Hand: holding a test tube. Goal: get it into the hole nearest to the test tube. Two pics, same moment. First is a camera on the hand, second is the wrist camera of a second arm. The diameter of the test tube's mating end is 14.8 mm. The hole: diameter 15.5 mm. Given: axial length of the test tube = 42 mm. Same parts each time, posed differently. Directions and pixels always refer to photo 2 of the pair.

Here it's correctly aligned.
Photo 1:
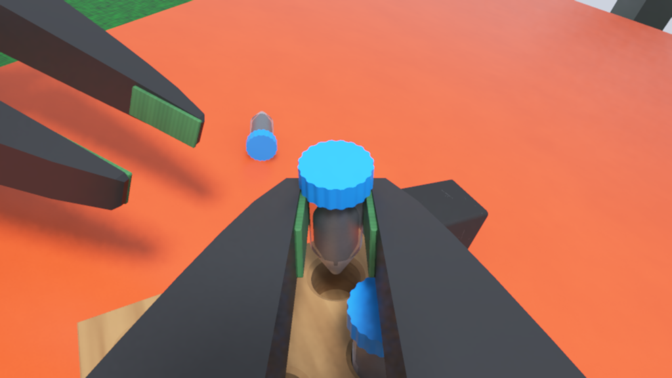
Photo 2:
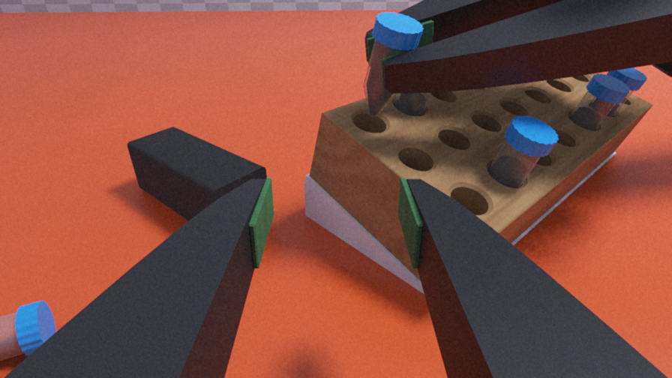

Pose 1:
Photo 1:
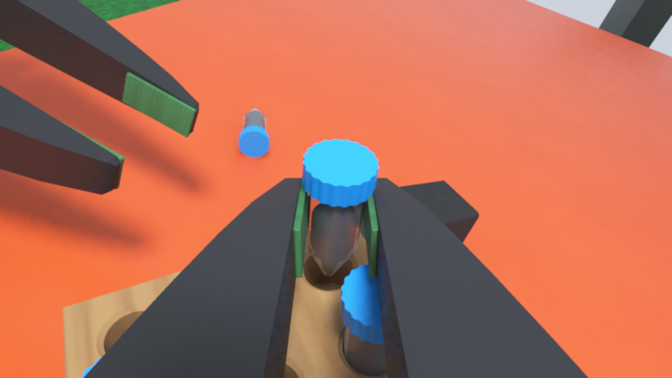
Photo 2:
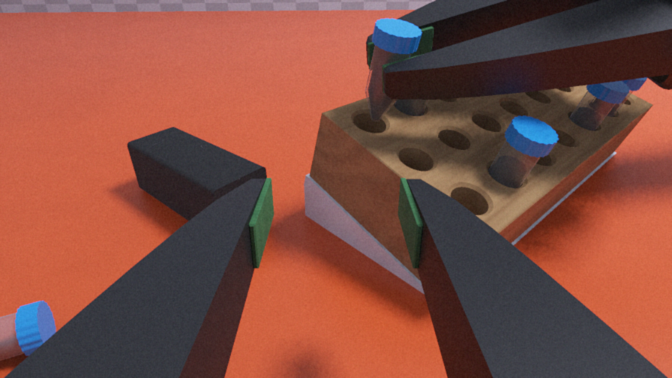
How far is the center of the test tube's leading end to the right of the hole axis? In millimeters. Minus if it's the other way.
2
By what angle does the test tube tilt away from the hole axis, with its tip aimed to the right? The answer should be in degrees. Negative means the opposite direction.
2

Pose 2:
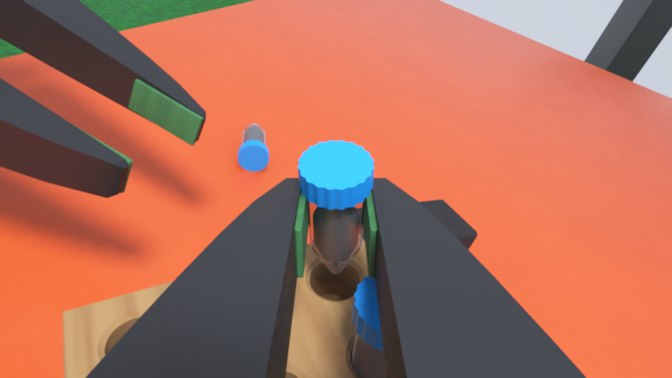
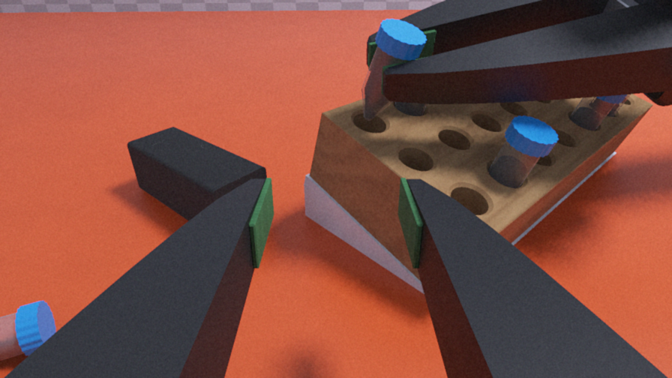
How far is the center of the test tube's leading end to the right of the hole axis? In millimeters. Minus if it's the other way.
-2
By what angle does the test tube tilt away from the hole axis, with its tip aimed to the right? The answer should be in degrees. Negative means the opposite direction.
-5

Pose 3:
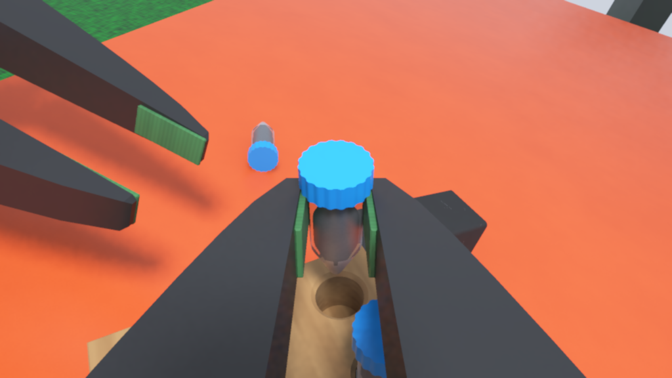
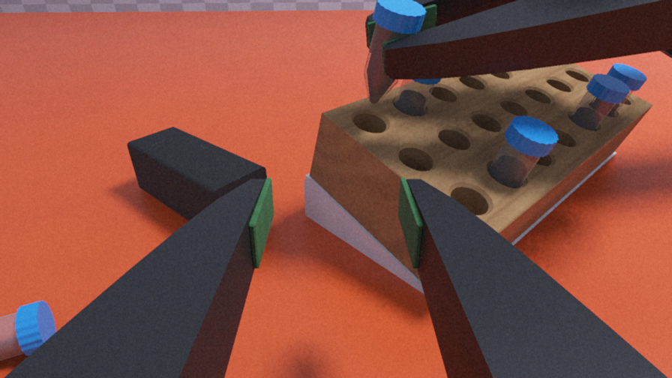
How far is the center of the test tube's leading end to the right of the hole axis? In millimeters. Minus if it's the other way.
-1
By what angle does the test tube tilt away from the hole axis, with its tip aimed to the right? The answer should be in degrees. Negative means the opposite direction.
0

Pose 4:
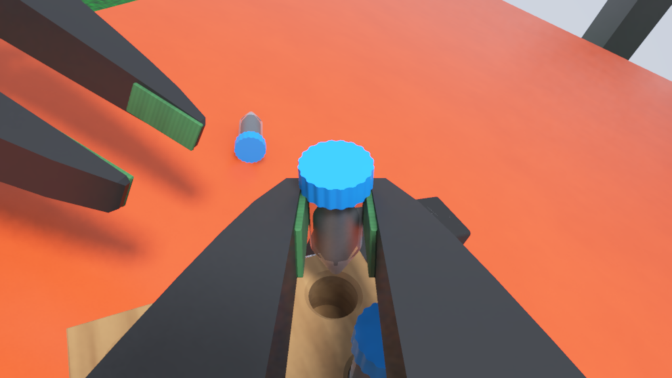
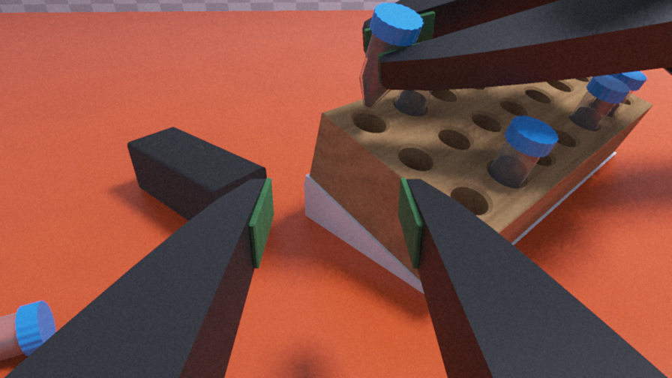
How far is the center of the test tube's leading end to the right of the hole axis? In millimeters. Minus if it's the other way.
-3
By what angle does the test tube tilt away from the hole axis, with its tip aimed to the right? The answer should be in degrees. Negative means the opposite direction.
-3

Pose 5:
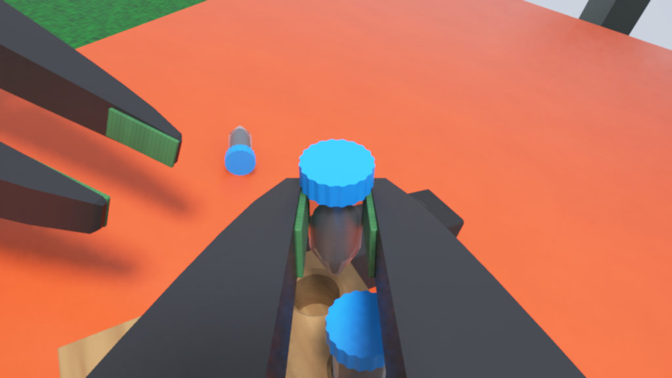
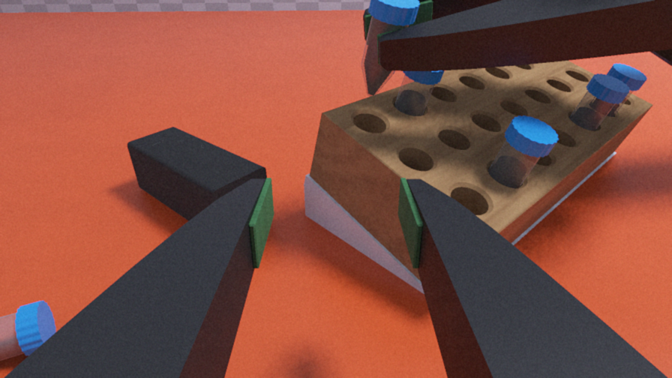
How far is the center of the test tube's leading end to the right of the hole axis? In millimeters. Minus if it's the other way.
-3
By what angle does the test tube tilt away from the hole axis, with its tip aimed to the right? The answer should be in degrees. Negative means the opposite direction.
1
